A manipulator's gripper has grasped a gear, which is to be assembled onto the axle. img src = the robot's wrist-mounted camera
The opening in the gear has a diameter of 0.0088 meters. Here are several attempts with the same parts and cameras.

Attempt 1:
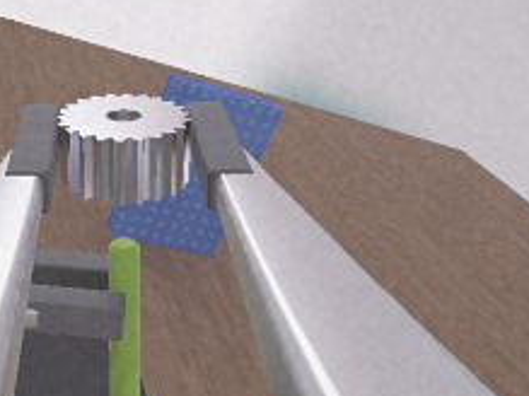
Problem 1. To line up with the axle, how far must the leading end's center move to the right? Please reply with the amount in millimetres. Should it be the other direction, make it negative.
0.0

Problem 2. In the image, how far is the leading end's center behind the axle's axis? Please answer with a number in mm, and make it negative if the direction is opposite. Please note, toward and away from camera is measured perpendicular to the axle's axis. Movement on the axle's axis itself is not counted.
0.0
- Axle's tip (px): x=124, y=242

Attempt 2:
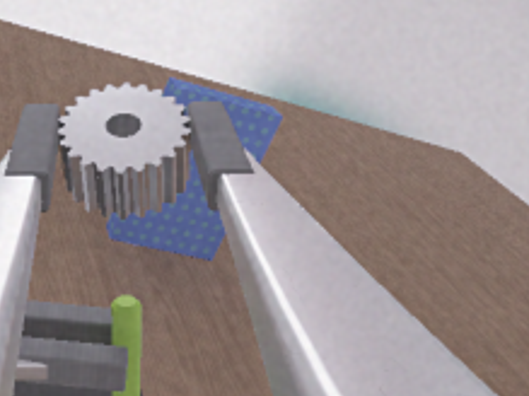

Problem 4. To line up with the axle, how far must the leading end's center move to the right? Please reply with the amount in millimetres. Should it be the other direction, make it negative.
-0.1

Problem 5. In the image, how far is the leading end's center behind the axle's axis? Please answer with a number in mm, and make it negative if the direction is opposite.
-5.6
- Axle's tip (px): x=126, y=301

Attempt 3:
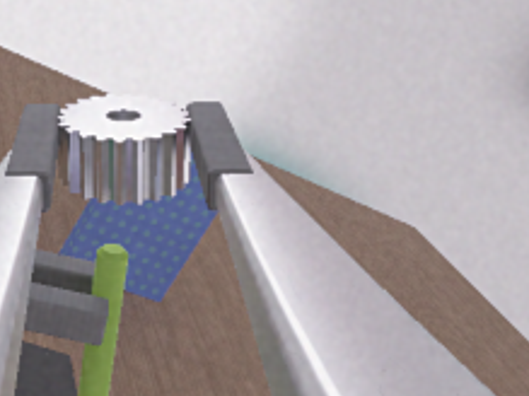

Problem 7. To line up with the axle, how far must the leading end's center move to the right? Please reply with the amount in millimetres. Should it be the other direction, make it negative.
0.0

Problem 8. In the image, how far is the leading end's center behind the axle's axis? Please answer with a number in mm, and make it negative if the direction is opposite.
0.2
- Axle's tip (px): x=113, y=248

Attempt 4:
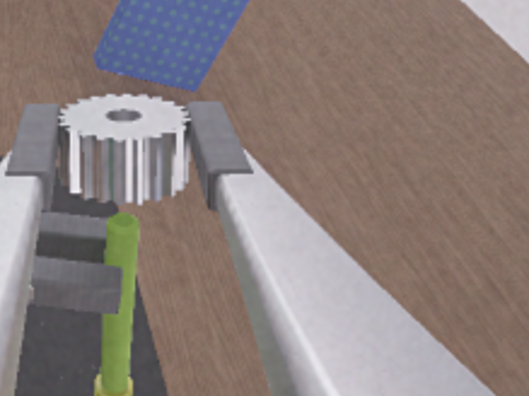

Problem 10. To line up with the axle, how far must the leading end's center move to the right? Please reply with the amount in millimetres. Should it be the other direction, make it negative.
0.5

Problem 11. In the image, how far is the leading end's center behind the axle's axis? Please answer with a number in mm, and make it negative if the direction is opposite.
4.4
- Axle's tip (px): x=123, y=219

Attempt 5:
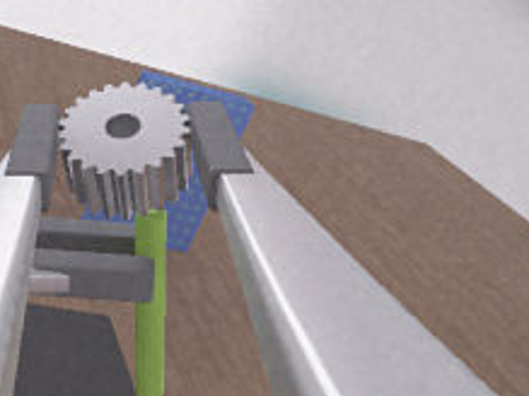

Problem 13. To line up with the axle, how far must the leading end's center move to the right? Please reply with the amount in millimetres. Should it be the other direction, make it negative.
5.7

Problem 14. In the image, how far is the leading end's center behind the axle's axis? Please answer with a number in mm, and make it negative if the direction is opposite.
-1.3
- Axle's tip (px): x=150, y=208

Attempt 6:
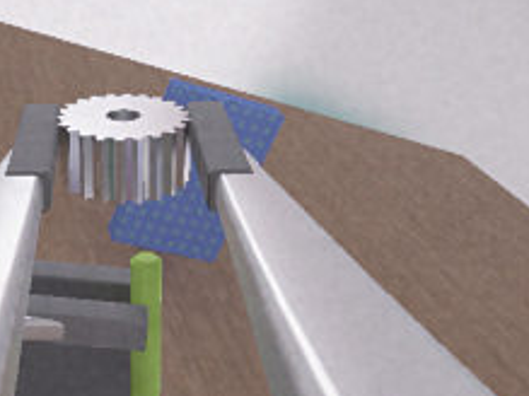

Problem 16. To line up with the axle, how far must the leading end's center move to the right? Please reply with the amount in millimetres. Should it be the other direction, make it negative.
5.6

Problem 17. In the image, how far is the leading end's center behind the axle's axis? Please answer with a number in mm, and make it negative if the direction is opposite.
-5.1
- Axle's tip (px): x=146, y=257

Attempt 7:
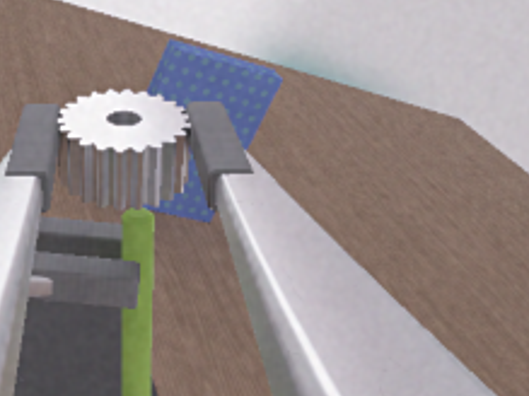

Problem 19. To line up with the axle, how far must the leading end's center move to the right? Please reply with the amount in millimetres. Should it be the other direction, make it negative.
3.8
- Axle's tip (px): x=138, y=212

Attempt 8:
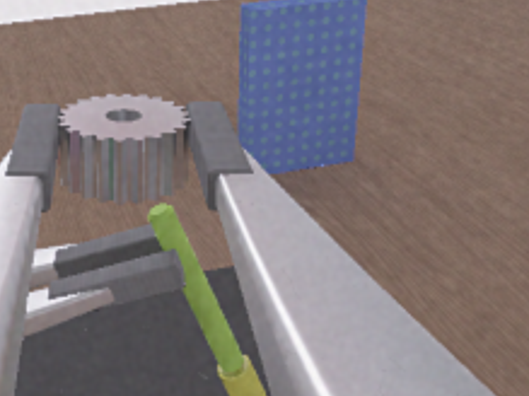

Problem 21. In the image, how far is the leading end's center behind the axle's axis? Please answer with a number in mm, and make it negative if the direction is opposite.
-31.7
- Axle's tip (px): x=158, y=209
